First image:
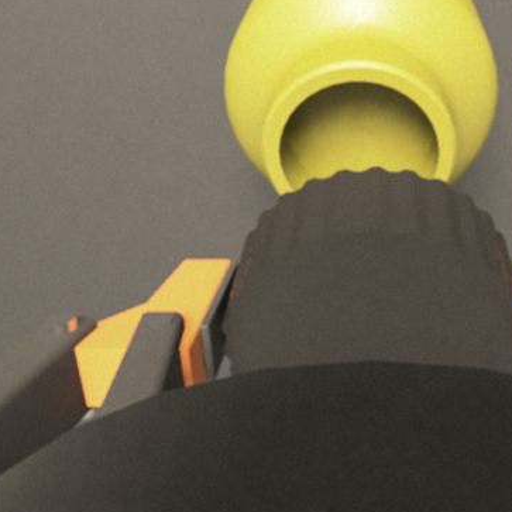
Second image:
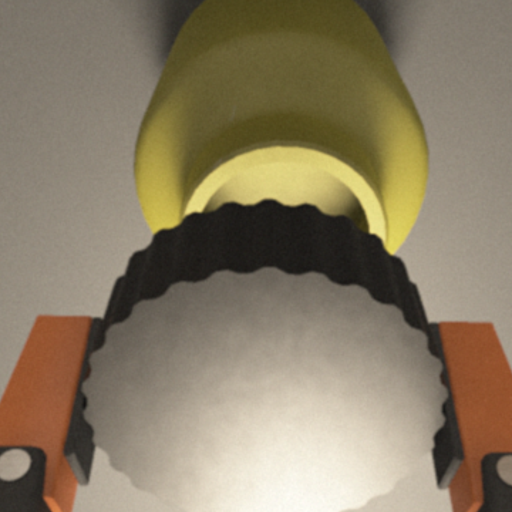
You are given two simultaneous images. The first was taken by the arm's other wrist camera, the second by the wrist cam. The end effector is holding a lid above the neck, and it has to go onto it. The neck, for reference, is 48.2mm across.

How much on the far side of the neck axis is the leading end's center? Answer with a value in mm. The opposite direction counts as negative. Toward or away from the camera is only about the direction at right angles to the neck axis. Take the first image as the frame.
5.3
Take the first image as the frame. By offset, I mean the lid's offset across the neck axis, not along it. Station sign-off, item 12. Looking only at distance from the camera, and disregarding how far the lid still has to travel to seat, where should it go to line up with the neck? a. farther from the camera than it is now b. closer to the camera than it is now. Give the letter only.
b
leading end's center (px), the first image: [375, 283]
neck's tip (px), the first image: [359, 156]
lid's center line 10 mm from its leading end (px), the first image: [375, 318]
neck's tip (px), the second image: [283, 243]
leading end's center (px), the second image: [265, 340]
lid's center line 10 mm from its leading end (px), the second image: [265, 380]
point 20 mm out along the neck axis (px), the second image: [284, 295]
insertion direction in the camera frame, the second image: [0.00, -0.62, 0.78]
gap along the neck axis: 41.1 mm
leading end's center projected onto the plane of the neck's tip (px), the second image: [266, 222]
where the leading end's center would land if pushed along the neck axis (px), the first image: [375, 175]
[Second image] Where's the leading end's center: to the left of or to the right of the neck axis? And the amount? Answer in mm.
3.7 mm left
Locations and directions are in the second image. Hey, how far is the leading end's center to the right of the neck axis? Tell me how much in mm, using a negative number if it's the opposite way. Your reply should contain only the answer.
-3.7
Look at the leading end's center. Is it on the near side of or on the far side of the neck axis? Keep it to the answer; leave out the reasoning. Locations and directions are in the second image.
near side
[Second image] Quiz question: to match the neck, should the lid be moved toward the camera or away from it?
Away from it
